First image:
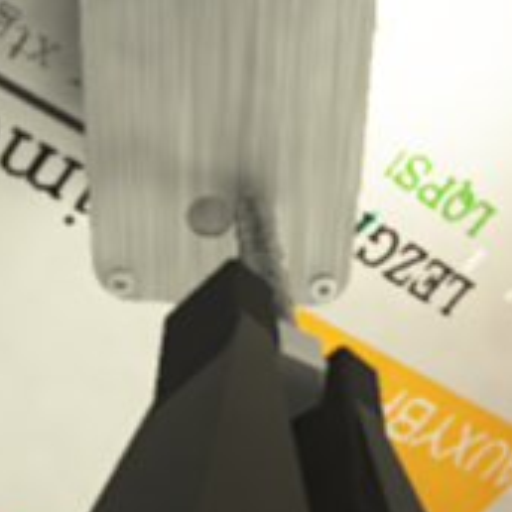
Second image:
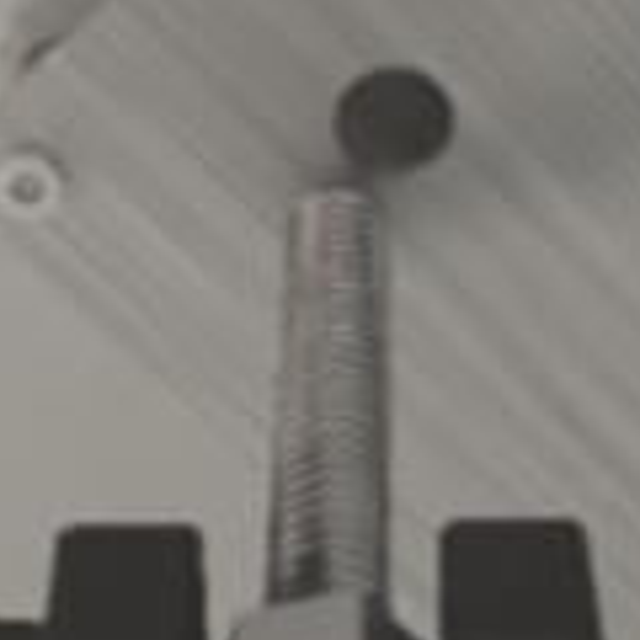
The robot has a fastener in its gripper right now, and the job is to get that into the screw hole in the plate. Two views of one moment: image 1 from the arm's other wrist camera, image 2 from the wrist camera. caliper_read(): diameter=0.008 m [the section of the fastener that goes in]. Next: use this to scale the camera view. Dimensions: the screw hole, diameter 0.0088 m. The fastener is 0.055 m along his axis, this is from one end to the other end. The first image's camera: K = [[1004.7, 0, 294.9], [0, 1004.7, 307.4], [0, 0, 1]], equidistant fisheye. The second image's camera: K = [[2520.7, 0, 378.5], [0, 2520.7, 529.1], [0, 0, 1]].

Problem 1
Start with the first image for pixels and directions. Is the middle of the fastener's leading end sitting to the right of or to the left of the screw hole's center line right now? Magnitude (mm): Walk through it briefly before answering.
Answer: Tip at (254, 209), screw hole at (209, 217)
Gap along the axis ≈ 1.9 mm
Pushed straight in, it lands at (254, 204)
Its miss has a component of 43.6 px to the right
Scale that way ≈ 5.32 px/mm
Offset = 43.6 / 5.32 = 8.2 mm
Answer: Right, 8.2 mm
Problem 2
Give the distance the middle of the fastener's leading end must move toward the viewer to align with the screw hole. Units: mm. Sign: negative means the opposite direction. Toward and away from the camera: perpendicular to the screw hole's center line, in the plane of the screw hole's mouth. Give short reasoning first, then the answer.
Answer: The first image: tip at (254, 209), screw hole at (209, 217)
The second image: tip at (337, 231), screw hole at (394, 122)
Let g be the gap along the axis, d the offset away from the first image's camera, and s the offset to the right in the first image
s ≈ 8.2 mm
In the first image it looks -2.2 mm out along the axis: 0.49 g + 0.87 d - 0.04 s = -2.2
In the second image it looks 7.5 mm out along the axis: 0.43 g - 0.73 d + 0.53 s = 7.5
Solving: g = 1.9 mm, d = -3.2 mm
Answer: -3.2
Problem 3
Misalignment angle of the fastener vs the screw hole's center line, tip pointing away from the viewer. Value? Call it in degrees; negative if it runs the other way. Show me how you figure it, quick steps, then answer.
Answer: If it were straight, the fastener would be seen about 29° from end-on
It's seen about 27° from end-on
Its tail end leans 29 - 27 = 2° toward the viewer, so its tip points away from the viewer
Answer: 2
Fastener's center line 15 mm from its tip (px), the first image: (259, 248)
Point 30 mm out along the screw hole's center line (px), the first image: (201, 306)
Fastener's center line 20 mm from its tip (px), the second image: (333, 392)
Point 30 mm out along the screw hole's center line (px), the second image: (410, 332)
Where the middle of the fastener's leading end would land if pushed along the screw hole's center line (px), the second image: (337, 219)
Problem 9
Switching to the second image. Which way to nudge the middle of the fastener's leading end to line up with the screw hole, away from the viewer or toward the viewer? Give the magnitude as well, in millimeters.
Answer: Toward, 7.6 mm
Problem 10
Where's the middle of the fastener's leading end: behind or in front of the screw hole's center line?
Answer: Behind
